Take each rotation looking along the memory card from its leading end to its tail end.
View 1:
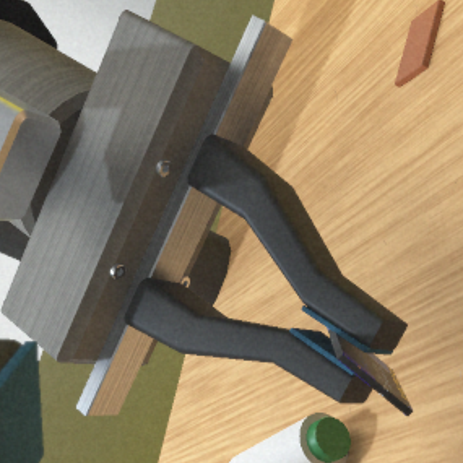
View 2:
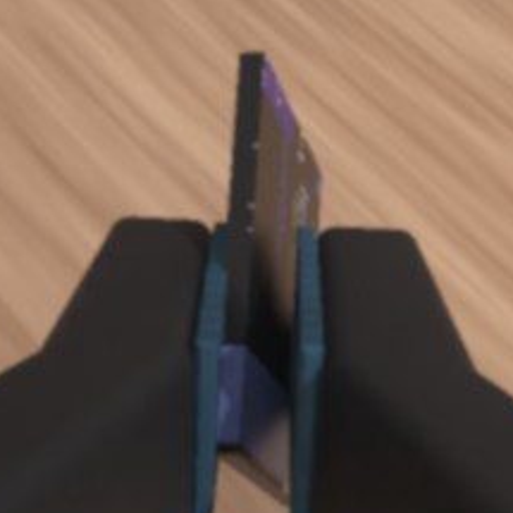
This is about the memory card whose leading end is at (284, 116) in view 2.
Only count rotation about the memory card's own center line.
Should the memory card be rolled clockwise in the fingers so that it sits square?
No
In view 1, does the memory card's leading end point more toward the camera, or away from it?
Toward
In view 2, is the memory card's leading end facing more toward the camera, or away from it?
Away
